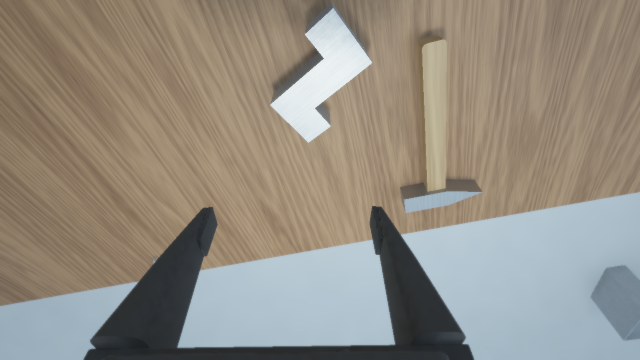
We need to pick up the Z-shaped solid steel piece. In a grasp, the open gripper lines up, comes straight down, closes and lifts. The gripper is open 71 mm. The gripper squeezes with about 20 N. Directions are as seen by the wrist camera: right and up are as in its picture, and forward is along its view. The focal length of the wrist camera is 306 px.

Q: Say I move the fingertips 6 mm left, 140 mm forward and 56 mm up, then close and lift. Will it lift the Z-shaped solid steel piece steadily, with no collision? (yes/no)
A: no

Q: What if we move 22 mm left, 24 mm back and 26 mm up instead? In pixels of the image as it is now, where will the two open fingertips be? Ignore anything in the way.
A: [136, 152] and [323, 152]

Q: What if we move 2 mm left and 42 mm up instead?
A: [210, 124] and [365, 124]

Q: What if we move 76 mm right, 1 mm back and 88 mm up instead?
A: [381, 21] and [536, 22]

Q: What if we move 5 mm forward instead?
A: [219, 214] and [368, 213]

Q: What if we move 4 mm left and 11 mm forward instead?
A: [214, 212] and [358, 212]

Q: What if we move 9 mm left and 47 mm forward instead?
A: [226, 206] and [342, 205]

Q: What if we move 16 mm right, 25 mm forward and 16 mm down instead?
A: [261, 240] and [392, 239]

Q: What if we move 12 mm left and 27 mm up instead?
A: [188, 156] and [343, 155]
